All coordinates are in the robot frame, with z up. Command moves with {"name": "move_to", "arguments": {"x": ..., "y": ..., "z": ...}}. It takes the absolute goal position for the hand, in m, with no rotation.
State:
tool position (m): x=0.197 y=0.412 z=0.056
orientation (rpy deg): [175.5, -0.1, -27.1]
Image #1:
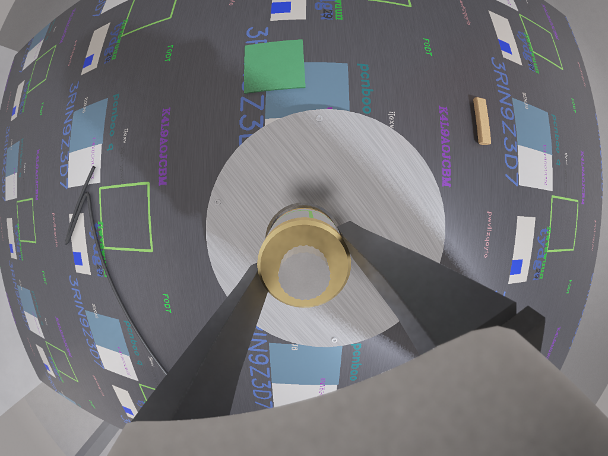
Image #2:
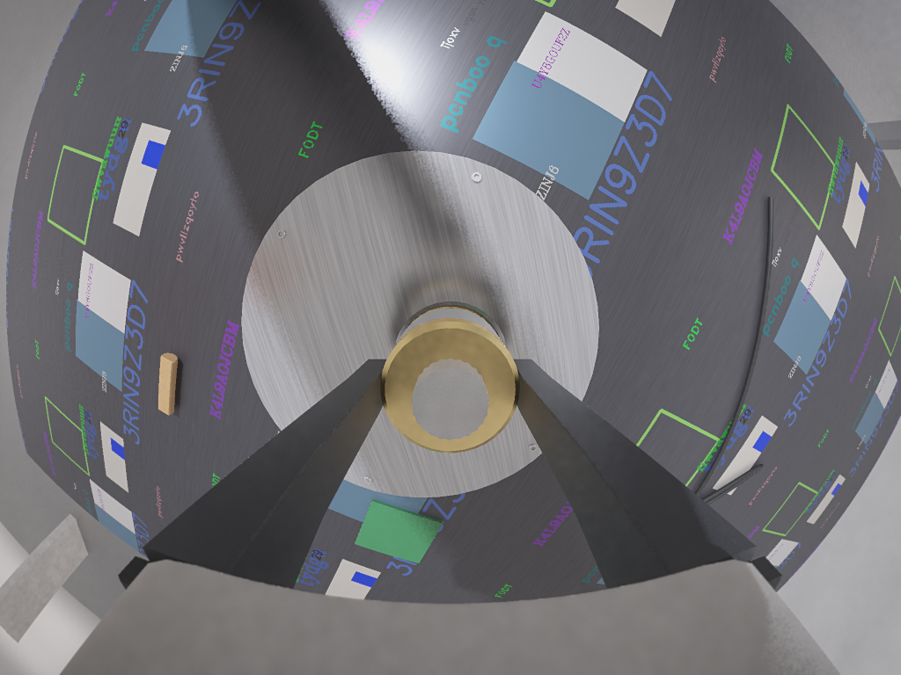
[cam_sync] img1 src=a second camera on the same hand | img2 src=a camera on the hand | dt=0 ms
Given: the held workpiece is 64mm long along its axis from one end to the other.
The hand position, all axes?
x=0.197 y=0.412 z=0.056
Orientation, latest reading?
[175.5, -0.1, -27.1]
